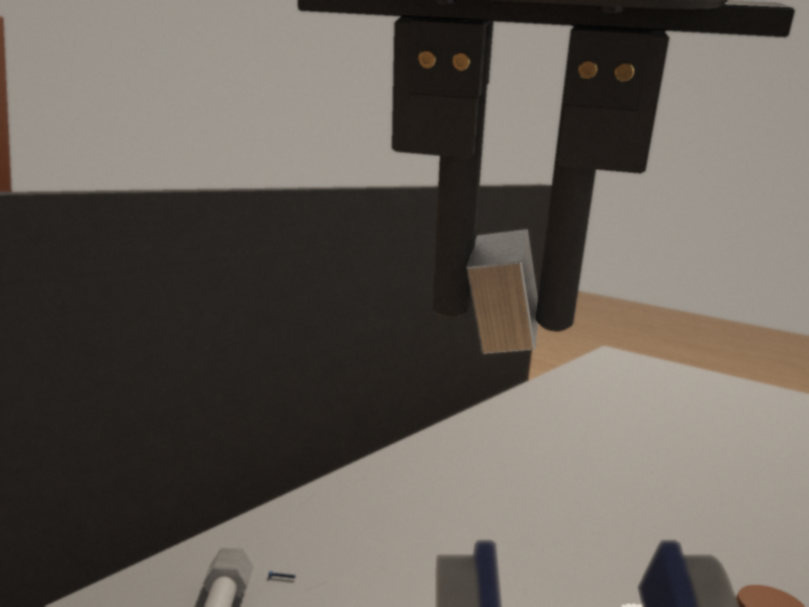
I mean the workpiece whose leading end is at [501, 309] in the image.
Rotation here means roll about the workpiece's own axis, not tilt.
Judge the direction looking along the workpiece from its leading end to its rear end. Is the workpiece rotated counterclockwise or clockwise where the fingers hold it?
counterclockwise
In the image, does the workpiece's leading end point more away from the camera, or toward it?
toward
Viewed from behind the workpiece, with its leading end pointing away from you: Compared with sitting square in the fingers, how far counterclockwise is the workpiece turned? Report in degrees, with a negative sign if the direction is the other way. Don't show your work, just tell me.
-14
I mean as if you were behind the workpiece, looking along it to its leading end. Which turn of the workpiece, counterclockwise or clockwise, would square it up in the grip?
counterclockwise
